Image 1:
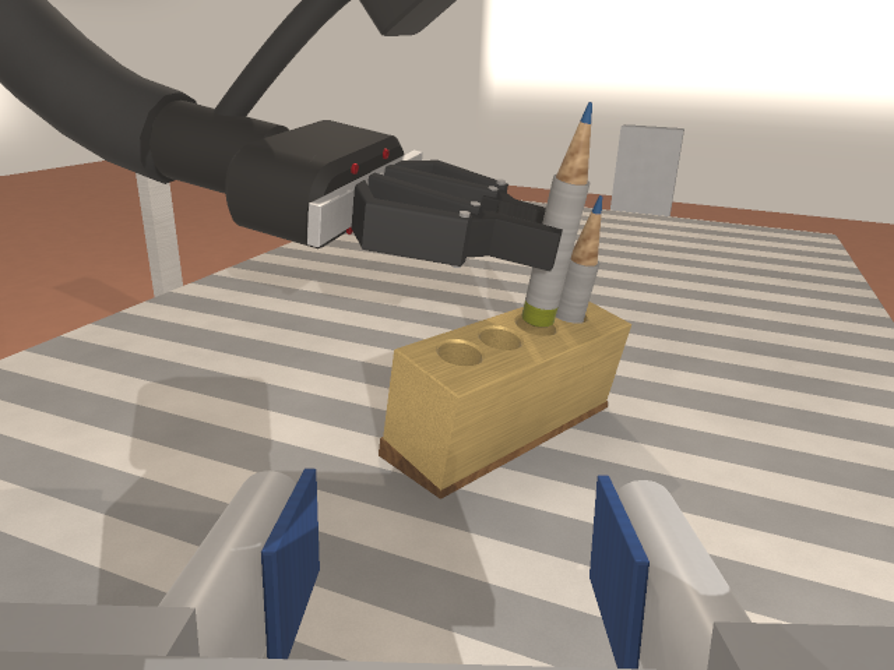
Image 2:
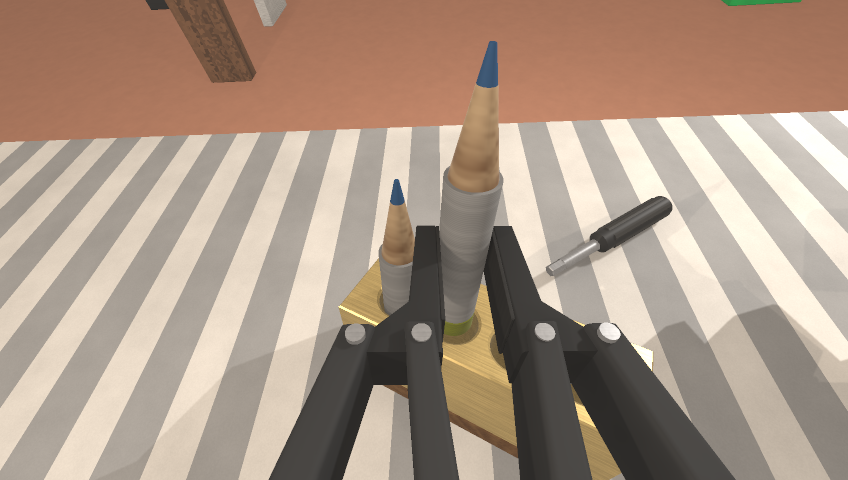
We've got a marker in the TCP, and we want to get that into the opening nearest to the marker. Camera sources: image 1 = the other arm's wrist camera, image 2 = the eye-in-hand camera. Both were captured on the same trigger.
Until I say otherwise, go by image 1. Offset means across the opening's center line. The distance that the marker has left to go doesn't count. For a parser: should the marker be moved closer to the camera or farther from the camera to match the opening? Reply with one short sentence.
It should be moved closer to the camera.
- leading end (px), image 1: (537, 320)
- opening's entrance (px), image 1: (536, 324)
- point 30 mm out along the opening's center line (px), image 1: (550, 268)
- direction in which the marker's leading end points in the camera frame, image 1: [-0.15, 0.86, 0.50]
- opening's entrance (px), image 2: (455, 321)
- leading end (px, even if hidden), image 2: (452, 319)
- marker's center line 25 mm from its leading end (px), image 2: (457, 282)
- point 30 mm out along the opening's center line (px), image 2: (462, 275)
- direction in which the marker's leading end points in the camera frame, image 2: [-0.02, 0.71, 0.70]
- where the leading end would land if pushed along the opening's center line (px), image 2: (451, 321)
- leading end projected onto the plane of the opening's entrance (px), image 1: (536, 322)
